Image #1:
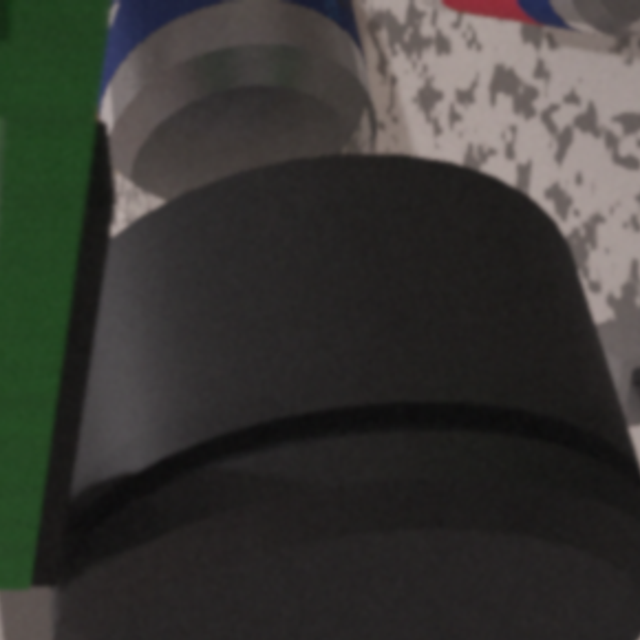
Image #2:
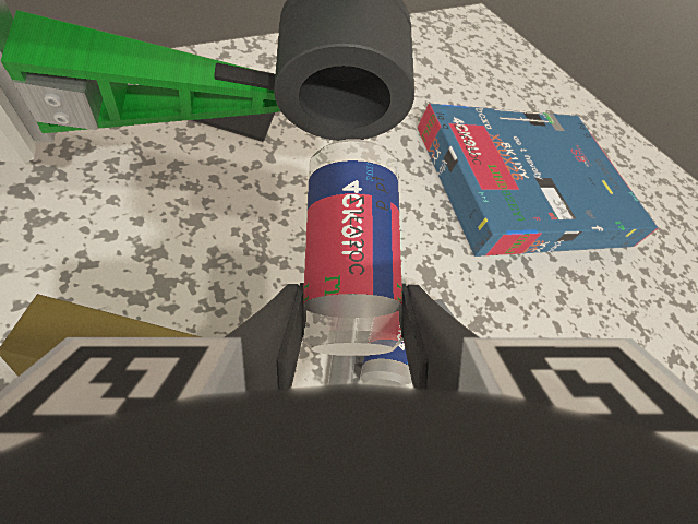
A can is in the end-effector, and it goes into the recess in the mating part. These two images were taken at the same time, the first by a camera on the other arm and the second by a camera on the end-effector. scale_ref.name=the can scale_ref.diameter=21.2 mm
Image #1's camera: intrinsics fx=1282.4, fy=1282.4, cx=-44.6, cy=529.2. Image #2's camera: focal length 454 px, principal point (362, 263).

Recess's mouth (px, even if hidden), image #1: (296, 342)
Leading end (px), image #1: (240, 173)
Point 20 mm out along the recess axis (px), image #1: (261, 138)
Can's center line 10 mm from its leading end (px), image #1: (228, 85)
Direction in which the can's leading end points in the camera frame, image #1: [-0.01, 0.86, -0.51]
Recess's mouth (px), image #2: (344, 100)
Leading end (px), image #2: (353, 160)
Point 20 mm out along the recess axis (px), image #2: (343, 167)
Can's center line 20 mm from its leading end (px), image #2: (353, 236)
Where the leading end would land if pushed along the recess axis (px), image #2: (353, 98)
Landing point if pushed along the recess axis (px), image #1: (269, 360)

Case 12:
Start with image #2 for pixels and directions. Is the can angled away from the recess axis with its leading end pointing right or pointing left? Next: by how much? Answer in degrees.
0°

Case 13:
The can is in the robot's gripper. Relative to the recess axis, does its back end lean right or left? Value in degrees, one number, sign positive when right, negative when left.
0

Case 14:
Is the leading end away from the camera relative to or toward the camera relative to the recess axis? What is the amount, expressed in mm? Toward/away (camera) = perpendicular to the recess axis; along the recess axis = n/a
Toward, 1 mm

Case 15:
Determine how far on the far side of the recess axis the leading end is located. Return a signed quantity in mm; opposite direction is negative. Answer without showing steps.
-1

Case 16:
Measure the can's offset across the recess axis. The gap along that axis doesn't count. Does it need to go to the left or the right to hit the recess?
left

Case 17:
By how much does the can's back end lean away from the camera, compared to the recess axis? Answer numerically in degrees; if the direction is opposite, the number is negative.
1

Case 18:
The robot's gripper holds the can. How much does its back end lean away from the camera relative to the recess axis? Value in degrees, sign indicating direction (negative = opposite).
1

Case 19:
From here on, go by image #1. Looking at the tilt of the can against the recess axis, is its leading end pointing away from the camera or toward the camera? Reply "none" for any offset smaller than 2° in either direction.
none
